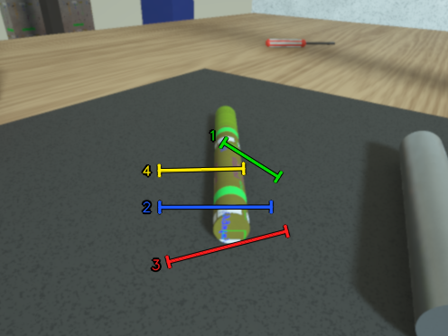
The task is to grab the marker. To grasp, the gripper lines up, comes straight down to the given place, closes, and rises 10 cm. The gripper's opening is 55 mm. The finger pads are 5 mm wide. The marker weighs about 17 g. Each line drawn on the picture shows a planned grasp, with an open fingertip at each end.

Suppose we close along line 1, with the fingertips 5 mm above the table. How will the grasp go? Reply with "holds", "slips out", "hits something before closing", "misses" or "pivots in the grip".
hits something before closing
